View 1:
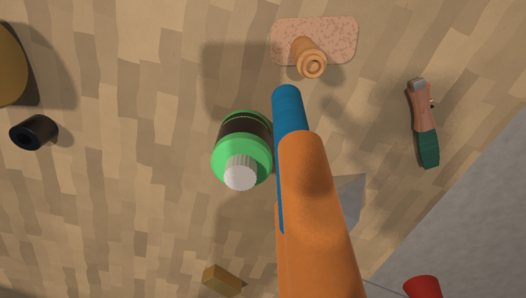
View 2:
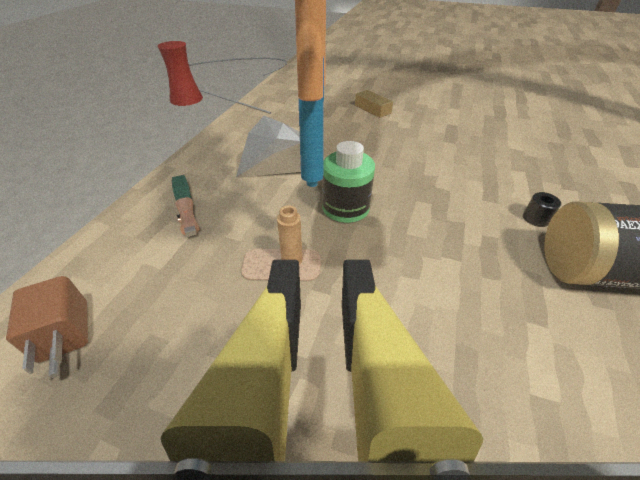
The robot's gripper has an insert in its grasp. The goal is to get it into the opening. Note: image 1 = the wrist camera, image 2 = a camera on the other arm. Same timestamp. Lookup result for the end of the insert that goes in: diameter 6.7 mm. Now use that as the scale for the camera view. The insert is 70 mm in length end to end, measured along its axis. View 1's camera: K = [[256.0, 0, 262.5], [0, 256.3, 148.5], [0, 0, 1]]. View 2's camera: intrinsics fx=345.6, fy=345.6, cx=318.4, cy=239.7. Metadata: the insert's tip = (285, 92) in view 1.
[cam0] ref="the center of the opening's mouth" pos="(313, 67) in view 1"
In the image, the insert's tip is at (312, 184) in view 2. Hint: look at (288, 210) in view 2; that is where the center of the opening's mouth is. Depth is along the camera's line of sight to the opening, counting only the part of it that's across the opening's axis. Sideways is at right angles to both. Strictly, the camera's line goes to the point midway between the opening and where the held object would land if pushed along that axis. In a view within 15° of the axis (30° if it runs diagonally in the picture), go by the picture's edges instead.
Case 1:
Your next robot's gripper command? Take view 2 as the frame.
Tilt the insert's tail end 9 degrees to the near side, pivoting on its tip. Move the insert 16 mm left and 5 mm to the near side. Then slide it straight in.
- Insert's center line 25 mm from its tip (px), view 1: (290, 124)
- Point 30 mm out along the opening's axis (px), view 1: (326, 88)
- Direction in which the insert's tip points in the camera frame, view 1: [-0.01, -0.66, 0.75]
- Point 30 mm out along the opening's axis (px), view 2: (284, 169)
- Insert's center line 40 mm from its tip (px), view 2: (311, 117)
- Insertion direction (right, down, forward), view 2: [0.00, 0.71, 0.70]
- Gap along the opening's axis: 15 mm
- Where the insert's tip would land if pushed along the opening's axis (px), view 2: (312, 204)
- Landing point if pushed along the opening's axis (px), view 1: (283, 81)
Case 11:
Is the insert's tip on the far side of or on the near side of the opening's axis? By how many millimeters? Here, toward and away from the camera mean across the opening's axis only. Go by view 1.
0 mm
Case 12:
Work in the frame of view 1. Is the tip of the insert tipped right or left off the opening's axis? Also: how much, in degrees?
Right, 3 degrees
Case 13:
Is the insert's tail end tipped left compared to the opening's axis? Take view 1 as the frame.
Yes
